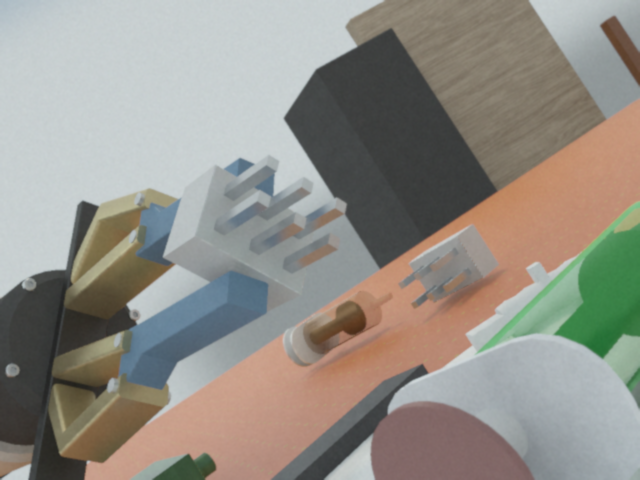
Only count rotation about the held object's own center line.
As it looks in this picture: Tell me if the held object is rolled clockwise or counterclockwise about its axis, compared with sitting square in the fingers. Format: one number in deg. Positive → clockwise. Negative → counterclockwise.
10.0
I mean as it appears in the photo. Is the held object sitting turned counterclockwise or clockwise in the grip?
Clockwise
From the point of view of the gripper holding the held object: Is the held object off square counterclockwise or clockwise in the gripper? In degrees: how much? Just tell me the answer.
Counterclockwise, 10.0°
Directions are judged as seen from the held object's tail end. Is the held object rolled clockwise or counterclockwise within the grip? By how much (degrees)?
Counterclockwise, 10.0°
